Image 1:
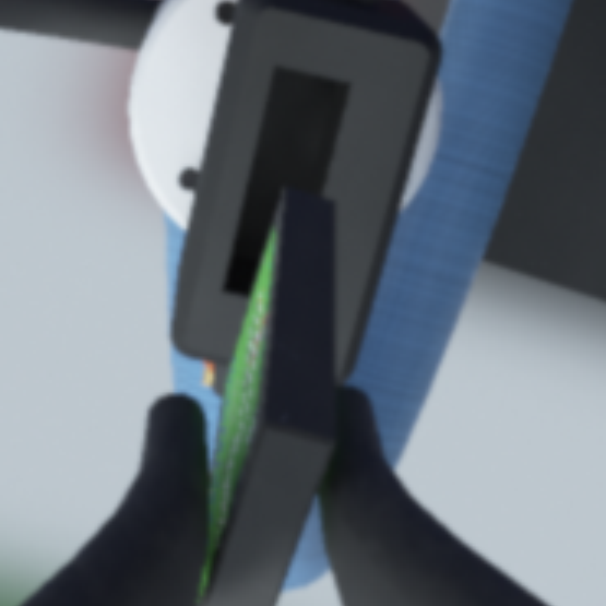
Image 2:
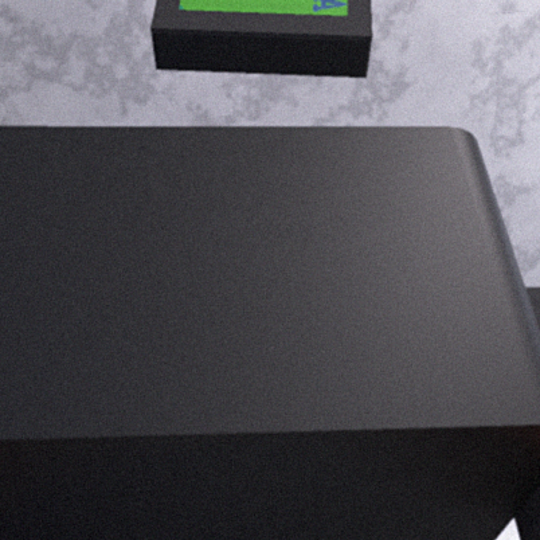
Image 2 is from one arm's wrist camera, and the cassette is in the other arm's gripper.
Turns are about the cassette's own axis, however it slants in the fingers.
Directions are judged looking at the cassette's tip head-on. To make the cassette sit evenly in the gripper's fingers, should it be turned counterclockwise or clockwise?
clockwise
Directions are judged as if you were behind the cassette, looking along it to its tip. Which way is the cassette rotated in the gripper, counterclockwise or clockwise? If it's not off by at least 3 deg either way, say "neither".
clockwise
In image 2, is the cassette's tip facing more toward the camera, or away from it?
toward
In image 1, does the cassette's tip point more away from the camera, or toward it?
away
